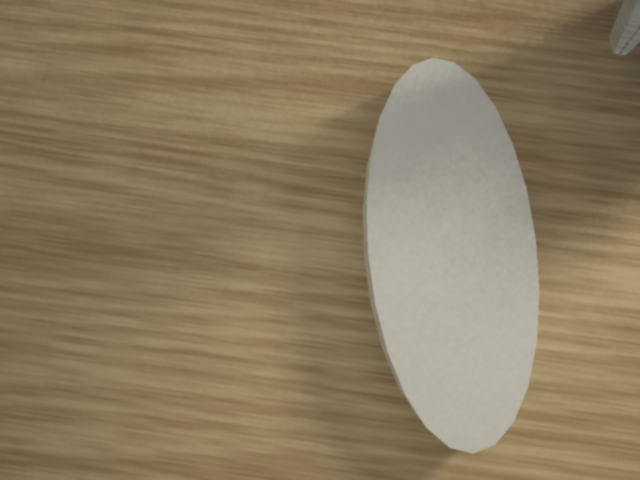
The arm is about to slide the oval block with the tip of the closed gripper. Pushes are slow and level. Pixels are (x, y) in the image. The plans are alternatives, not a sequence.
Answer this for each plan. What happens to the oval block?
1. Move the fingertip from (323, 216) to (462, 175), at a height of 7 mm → It slides, and turns clockwise by about 35° (seen from above).
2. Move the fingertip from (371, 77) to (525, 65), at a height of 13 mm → It slides, and turns clockwise by about 20° (seen from above).
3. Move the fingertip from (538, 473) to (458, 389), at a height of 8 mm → It slides, and turns clockwise by about 15° (seen from above).
